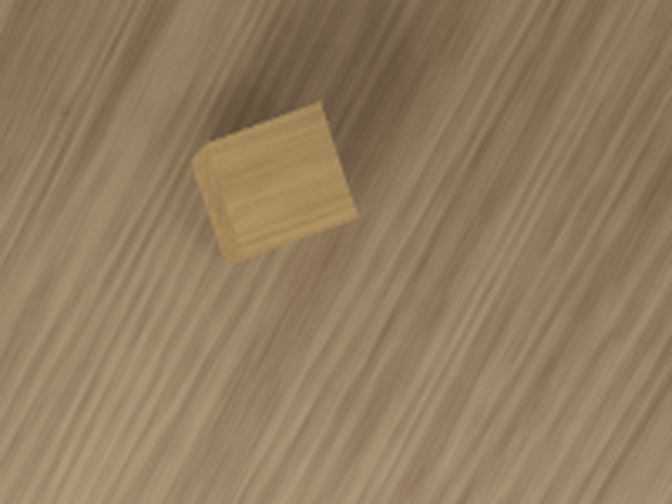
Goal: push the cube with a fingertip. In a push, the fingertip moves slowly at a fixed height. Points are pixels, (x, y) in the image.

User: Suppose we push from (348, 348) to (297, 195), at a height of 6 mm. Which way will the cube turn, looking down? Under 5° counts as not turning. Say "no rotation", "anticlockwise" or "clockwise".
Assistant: anticlockwise
